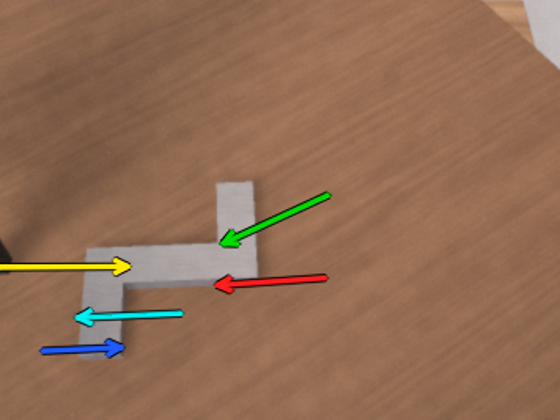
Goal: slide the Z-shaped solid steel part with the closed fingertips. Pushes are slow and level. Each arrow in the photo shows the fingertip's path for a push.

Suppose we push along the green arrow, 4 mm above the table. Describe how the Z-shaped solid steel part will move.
It slides along with almost no turn.
